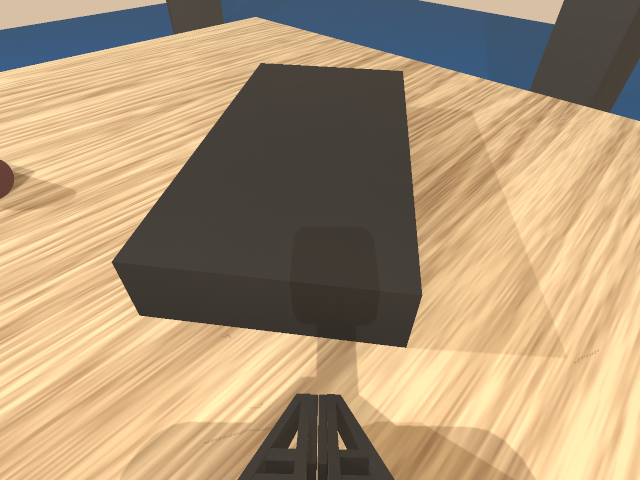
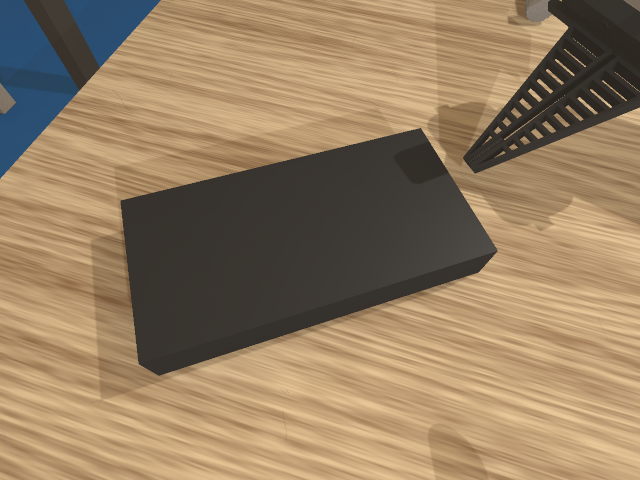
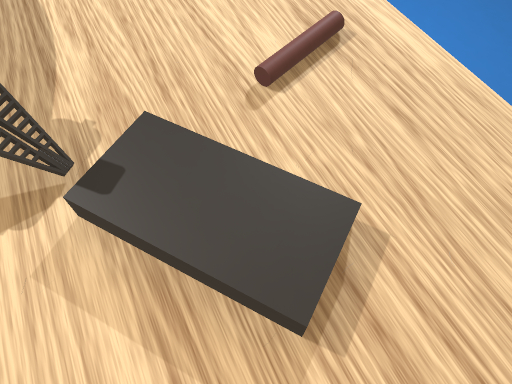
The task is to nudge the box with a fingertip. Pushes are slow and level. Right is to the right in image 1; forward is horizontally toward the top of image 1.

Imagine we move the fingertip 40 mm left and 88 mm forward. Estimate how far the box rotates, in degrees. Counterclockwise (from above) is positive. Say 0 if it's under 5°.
-13

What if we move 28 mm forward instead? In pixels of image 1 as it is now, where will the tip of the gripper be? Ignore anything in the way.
(318, 330)

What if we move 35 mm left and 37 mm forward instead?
(226, 308)

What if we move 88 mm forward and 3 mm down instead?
(318, 227)

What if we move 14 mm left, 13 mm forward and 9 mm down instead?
(279, 379)
